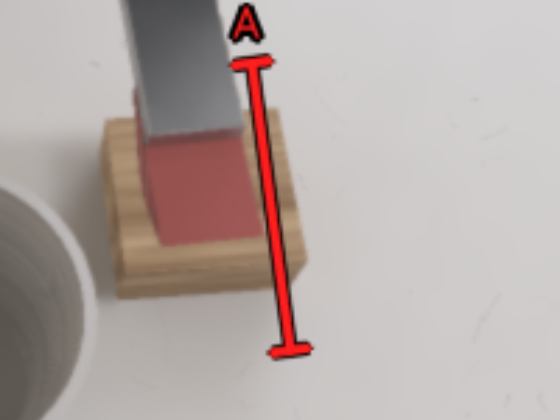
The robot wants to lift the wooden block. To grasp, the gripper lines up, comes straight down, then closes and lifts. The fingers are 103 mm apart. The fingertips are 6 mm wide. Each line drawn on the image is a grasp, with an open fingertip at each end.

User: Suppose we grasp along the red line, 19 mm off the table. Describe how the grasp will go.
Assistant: It's held firmly, and lifts cleanly.
